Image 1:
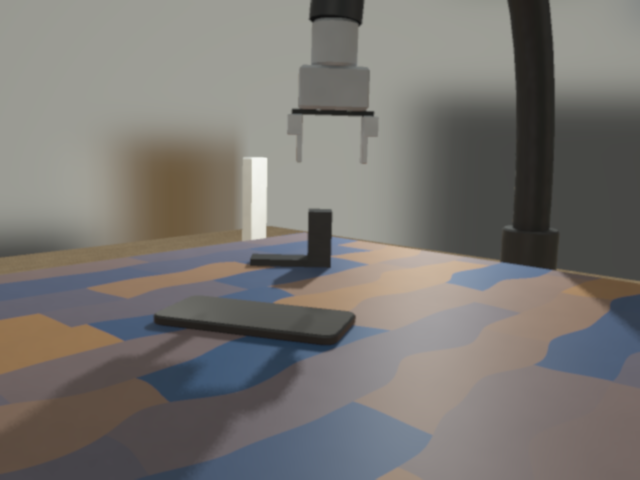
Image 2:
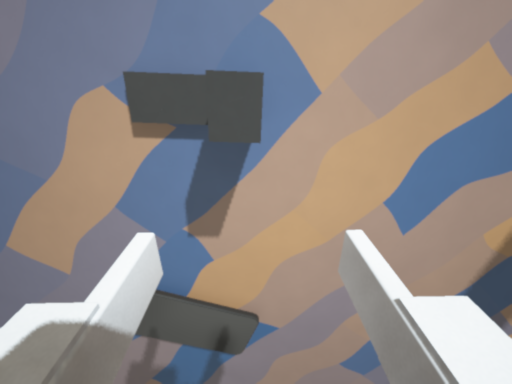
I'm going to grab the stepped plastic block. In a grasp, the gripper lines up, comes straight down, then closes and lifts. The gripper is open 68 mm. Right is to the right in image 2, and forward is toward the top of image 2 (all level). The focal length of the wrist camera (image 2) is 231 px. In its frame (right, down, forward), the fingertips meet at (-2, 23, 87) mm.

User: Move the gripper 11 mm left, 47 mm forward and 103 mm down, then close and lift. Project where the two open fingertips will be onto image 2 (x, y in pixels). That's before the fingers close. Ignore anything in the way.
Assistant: (184, 103) and (282, 102)

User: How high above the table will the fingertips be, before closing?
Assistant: 26 mm

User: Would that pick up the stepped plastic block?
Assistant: Yes

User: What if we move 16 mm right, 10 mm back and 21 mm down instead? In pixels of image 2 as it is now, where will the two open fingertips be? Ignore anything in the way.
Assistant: (214, 240) and (355, 238)

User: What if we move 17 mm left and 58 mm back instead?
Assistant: (145, 350) and (287, 347)

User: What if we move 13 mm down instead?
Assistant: (171, 232) and (329, 230)

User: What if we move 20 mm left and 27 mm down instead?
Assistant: (138, 217) and (280, 215)
